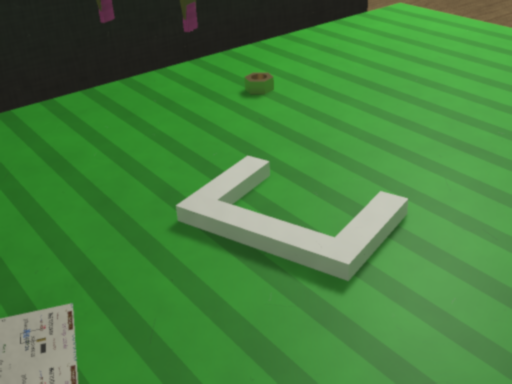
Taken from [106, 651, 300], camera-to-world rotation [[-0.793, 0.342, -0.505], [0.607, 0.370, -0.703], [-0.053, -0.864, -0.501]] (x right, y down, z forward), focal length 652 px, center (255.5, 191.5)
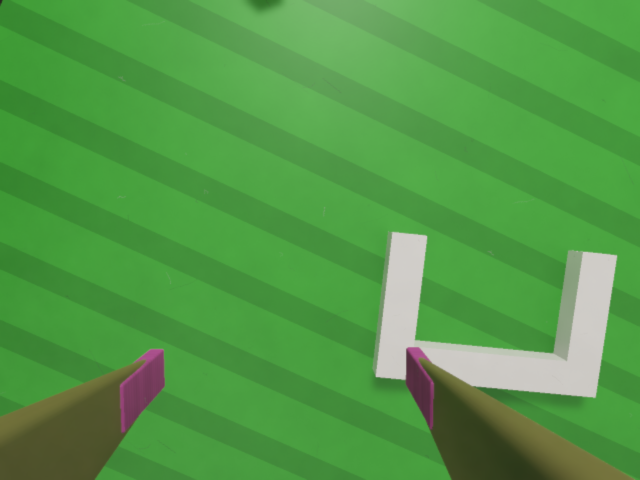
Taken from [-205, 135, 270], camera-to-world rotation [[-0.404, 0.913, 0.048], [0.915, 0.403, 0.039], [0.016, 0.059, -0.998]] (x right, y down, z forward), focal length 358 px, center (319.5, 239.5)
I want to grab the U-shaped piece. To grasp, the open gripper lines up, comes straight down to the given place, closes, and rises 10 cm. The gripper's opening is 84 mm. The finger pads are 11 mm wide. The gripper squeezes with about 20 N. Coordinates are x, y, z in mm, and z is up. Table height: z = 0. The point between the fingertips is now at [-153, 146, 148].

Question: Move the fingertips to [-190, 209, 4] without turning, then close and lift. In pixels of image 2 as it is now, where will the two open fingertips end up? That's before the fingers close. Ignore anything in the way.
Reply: [340, 277] and [451, 276]

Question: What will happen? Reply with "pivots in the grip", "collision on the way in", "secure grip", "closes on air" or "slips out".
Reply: secure grip
